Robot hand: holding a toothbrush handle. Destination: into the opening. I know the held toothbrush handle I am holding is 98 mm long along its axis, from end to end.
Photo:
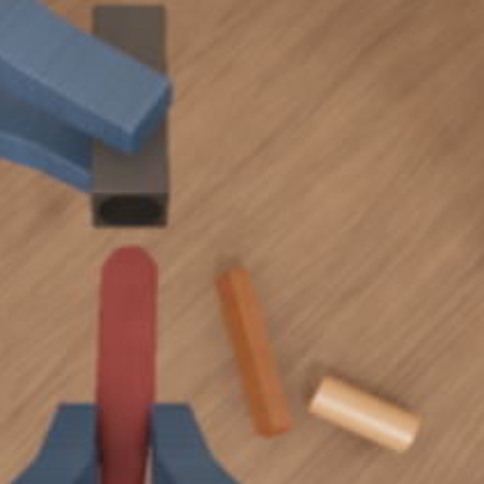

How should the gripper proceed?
Roll the toothbrush handle 9° clockwise, as seen from its rear end. Then guide it straight in.
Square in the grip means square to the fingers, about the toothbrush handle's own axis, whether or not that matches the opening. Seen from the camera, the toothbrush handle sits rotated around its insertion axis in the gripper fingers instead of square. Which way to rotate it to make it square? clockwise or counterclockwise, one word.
clockwise
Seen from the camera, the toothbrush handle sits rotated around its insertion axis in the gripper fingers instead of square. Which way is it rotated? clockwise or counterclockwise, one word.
counterclockwise
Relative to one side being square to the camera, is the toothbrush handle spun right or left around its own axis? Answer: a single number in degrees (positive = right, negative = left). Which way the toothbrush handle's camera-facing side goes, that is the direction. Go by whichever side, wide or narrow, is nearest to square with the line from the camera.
-10
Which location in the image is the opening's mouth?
[129, 211]
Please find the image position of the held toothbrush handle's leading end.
[130, 253]
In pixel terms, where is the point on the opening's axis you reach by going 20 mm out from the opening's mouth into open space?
[130, 287]
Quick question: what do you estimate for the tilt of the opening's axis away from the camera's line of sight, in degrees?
54°
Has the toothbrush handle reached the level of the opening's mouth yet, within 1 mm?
no
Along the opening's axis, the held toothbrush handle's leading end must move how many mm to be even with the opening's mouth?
11.2 mm
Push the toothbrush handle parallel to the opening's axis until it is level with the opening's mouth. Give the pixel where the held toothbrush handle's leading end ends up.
[129, 211]
